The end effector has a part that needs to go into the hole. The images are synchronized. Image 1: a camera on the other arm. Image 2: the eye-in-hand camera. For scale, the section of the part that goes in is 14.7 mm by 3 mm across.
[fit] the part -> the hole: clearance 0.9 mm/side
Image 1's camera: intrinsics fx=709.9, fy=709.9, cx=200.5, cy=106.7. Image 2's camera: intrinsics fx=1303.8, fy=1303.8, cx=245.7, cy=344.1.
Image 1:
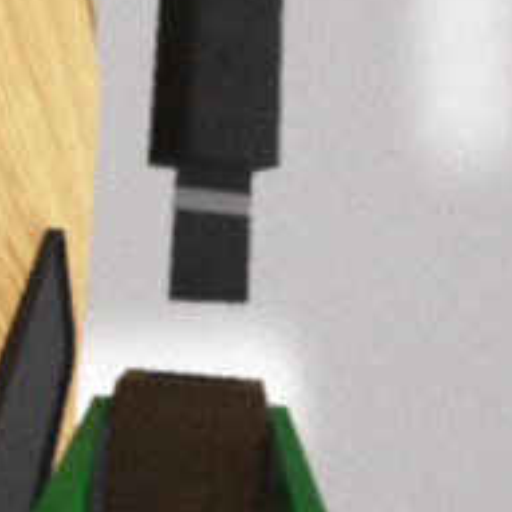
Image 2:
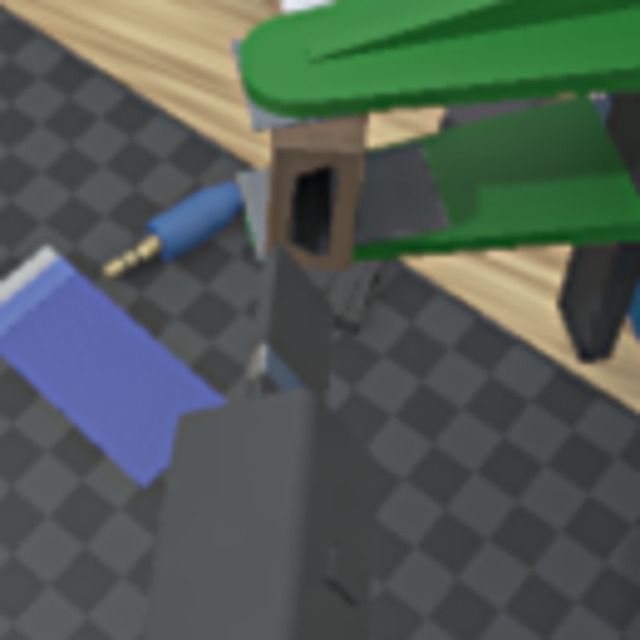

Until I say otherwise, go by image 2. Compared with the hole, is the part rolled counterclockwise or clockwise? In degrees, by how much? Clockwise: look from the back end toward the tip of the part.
counterclockwise, 31°
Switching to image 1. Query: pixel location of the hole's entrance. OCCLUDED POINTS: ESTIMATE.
(192, 377)
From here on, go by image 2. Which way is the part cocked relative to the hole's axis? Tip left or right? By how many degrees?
right, 2°
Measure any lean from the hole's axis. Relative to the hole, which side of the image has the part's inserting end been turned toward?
Right
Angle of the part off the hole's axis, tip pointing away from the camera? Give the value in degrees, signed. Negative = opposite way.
-1
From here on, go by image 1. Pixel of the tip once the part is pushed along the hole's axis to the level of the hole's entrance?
(200, 376)
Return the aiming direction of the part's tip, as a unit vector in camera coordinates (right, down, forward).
[-0.05, 0.97, -0.24]
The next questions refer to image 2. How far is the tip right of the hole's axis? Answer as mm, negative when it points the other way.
-1
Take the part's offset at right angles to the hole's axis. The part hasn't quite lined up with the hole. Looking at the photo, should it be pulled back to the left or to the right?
It should be pulled back to the right.
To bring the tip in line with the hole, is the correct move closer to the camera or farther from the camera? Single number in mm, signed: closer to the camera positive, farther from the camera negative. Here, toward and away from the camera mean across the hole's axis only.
-1
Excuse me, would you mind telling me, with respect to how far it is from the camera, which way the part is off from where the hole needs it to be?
Too near the camera
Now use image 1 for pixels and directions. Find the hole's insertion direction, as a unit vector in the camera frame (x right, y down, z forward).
[-0.07, 0.98, -0.20]
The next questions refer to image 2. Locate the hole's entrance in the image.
(312, 212)
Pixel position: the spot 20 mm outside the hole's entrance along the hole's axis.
(304, 344)
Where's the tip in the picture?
(297, 278)
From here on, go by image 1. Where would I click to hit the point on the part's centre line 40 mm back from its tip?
(216, 65)
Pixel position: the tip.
(205, 302)
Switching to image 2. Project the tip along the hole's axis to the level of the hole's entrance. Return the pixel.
(302, 205)
